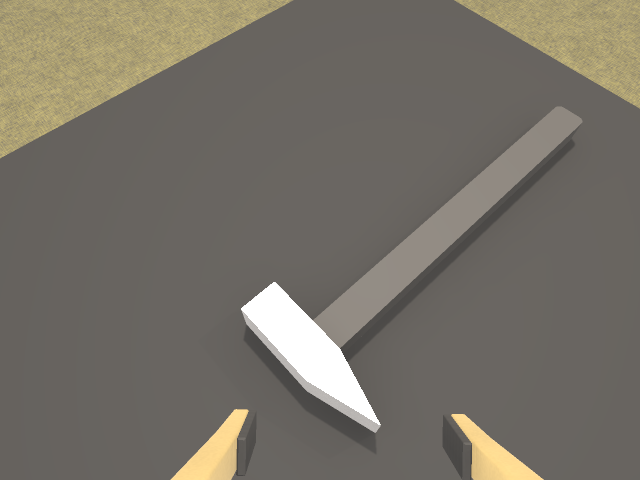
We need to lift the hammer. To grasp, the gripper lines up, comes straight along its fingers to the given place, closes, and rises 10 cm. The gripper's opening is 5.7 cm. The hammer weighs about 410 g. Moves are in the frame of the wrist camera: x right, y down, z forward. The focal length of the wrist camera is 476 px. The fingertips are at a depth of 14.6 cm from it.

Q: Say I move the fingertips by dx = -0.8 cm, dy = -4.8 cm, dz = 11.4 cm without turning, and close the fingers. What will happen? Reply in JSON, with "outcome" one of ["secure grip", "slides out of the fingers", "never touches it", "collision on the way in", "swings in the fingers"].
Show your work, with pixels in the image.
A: Open fingertips: [269, 256] and [373, 258]
Their height above the table: 4.3 cm
Way in: clear.
Between the pads: nothing. They close 3.2 cm to the side of it.
Answer: {"outcome": "never touches it"}
